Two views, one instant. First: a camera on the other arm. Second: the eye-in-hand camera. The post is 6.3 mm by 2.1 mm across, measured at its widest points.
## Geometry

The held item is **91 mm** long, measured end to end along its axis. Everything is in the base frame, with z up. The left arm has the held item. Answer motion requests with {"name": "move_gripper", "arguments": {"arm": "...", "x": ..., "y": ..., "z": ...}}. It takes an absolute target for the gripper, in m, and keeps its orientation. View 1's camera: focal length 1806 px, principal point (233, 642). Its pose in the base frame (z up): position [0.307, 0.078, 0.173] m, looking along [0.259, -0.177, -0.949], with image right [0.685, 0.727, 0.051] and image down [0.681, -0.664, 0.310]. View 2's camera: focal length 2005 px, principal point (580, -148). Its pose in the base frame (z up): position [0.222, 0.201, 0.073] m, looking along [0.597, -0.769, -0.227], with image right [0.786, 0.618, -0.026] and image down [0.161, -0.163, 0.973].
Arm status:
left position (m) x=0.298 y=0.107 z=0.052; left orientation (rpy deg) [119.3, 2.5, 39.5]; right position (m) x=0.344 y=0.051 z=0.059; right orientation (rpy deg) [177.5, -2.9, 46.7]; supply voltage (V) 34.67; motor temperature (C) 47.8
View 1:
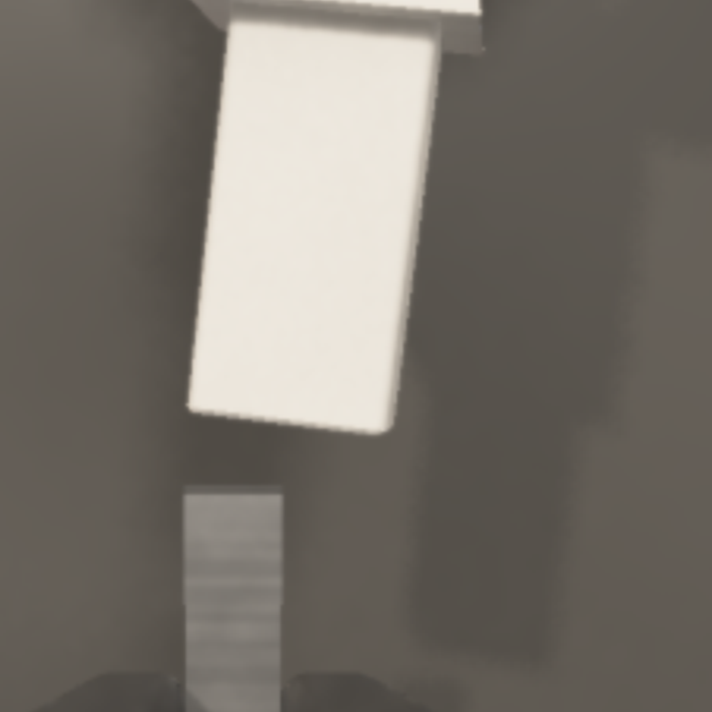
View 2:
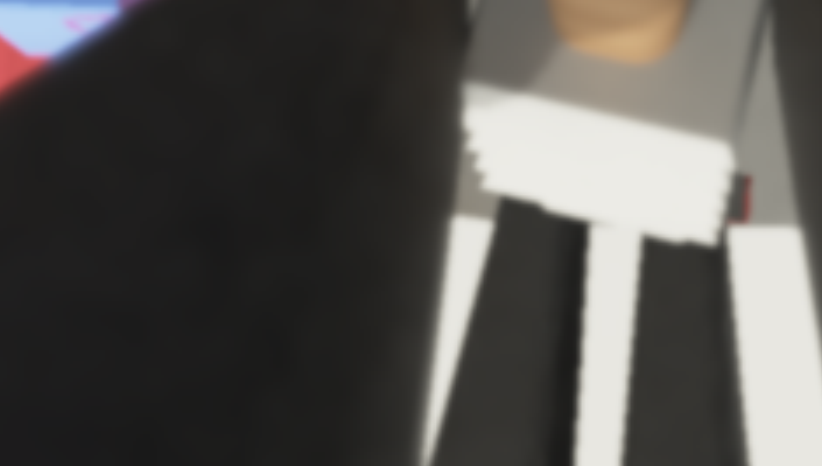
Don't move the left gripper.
{"name": "move_gripper", "arguments": {"arm": "left", "x": 0.298, "y": 0.107, "z": 0.052}}

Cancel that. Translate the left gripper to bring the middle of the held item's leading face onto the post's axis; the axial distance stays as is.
{"name": "move_gripper", "arguments": {"arm": "left", "x": 0.295, "y": 0.104, "z": 0.050}}
